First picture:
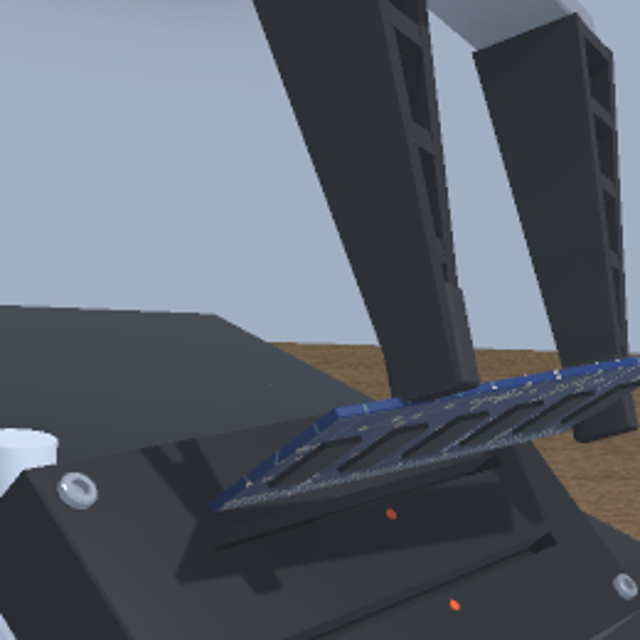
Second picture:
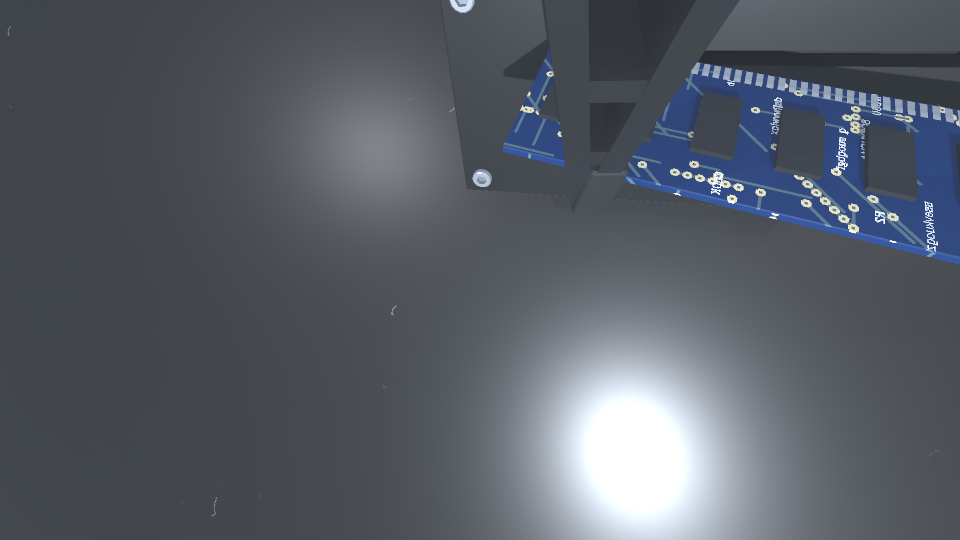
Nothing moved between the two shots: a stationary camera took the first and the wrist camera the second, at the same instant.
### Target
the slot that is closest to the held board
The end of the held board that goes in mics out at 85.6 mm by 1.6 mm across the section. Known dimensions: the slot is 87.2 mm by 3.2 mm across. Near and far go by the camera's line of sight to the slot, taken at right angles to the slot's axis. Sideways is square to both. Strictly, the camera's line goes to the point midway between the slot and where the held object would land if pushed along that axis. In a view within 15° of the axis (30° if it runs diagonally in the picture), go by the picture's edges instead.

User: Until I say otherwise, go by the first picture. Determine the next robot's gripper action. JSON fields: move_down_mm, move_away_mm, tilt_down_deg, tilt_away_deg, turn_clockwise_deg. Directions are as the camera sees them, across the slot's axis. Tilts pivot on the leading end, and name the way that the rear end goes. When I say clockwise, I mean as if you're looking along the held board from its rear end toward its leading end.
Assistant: {"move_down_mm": 0.2, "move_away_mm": -0.5, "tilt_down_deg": -7, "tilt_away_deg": 13, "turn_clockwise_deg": -5}
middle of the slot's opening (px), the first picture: (377, 494)
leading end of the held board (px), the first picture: (408, 464)
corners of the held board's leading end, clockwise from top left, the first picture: (218, 501), (552, 427), (555, 435), (222, 510)
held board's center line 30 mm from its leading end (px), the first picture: (521, 388)
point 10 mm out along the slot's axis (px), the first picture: (412, 461)
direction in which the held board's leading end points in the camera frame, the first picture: [-0.62, 0.38, 0.69]
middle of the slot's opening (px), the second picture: (755, 58)
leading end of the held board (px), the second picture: (765, 77)
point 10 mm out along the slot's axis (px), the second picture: (763, 82)
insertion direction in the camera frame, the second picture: [0.21, -0.75, 0.63]
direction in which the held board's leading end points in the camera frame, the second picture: [0.36, -0.82, 0.45]
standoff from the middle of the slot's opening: 8.8 mm
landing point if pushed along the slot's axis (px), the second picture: (758, 56)
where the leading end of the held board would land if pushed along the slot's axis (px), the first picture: (377, 492)

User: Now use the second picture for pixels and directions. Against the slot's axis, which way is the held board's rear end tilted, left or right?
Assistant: left
